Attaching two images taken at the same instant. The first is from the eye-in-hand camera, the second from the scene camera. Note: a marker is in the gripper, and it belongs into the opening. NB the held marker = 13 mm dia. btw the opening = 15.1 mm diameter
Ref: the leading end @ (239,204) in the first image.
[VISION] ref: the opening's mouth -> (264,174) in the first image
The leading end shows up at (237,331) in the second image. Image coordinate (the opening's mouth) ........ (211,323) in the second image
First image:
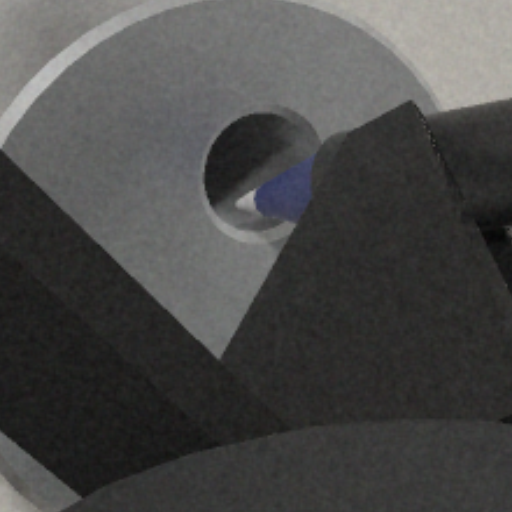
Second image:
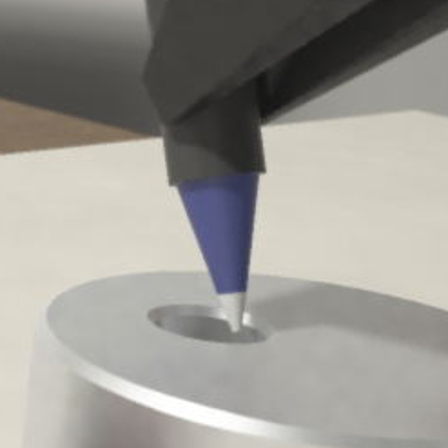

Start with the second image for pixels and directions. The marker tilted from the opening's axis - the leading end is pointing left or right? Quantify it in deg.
16° right
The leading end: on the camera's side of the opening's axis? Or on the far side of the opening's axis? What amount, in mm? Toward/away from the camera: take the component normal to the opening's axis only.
3 mm to the camera's side
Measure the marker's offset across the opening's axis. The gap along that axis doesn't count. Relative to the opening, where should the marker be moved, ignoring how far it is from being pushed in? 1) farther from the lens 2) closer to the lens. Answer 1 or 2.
1
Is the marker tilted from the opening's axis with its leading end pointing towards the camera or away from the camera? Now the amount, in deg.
14° towards
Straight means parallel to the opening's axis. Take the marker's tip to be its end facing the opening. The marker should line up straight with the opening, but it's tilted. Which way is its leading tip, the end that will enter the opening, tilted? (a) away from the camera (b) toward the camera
b
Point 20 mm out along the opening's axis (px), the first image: (345,206)
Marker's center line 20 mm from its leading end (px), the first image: (352,187)
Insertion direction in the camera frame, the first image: [-0.55, -0.20, 0.81]
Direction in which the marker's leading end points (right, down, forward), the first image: [-0.73, 0.10, 0.68]
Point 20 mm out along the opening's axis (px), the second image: (232,177)
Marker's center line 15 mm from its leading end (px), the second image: (222,218)
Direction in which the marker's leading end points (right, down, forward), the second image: [0.13, 0.99, 0.03]
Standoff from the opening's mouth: 0 mm
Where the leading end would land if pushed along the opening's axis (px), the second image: (236,334)
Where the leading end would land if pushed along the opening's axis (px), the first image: (238,203)
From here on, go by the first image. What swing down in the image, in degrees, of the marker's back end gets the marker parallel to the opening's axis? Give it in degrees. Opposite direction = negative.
20
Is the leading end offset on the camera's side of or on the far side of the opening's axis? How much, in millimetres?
2 mm to the camera's side
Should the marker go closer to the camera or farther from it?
Farther
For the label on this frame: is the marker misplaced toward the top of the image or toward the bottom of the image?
Bottom
